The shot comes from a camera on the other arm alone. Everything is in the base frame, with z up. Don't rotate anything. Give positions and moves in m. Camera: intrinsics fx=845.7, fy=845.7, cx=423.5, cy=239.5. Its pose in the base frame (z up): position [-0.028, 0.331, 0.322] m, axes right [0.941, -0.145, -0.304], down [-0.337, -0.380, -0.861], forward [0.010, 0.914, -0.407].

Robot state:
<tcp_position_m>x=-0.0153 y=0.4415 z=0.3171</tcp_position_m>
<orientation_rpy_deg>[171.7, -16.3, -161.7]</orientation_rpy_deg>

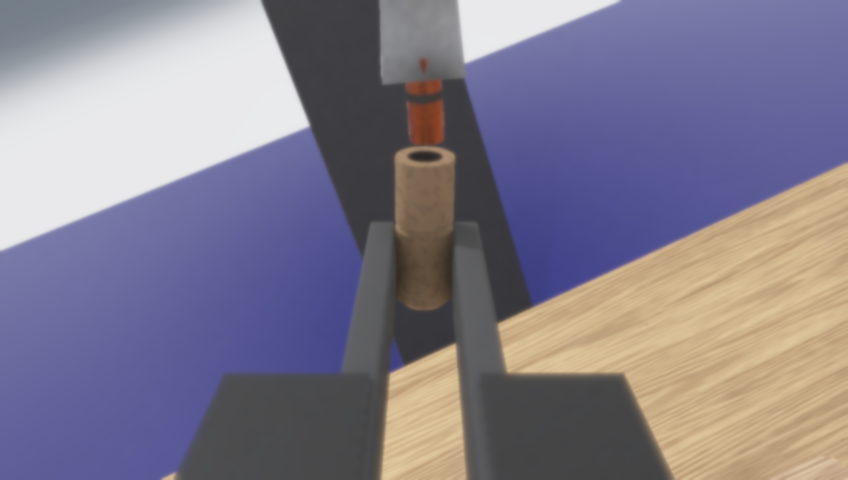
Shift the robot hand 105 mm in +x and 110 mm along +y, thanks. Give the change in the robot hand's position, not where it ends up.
x=0.1050 y=0.1100 z=0.0000
